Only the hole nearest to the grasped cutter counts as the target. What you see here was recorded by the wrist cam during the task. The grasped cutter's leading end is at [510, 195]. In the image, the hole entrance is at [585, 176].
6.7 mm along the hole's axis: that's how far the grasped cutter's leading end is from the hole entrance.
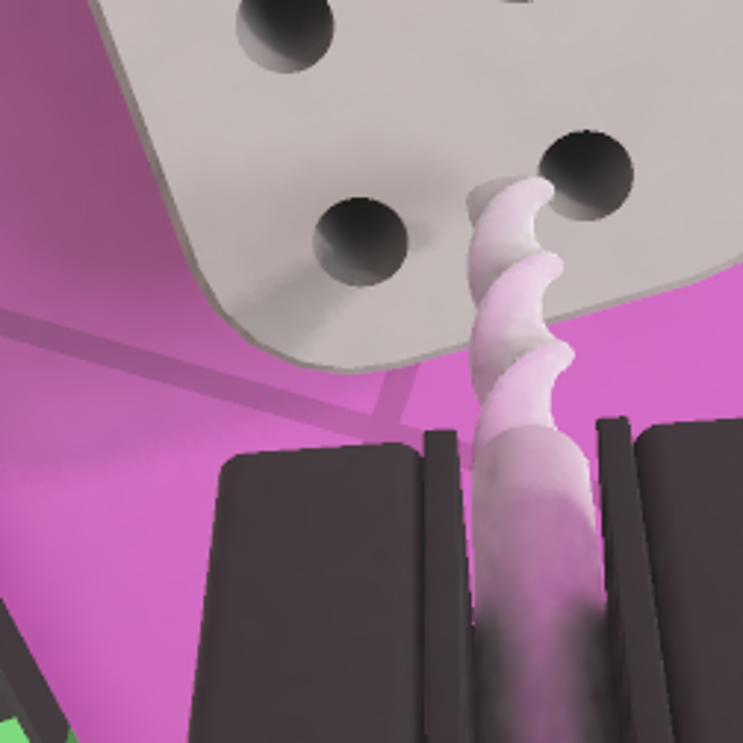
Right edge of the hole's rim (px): [633, 170]
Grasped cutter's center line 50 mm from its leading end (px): [539, 603]
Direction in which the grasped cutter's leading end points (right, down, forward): [0.00, -0.39, 0.92]
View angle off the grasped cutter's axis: 18°
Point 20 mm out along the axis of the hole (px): [605, 309]
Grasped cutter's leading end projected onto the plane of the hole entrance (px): [507, 155]
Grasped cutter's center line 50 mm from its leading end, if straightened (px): [543, 648]

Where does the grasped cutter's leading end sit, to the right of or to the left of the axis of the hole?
Left

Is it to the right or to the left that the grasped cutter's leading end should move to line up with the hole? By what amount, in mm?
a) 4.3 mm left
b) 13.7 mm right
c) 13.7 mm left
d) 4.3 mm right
d

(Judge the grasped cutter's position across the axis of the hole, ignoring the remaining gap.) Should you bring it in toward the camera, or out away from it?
Out away from it

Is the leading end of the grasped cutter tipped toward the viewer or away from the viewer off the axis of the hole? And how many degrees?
Away, 2°

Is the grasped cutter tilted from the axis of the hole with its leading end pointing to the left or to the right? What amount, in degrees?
0°

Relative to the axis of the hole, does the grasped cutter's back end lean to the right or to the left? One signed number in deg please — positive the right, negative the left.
0
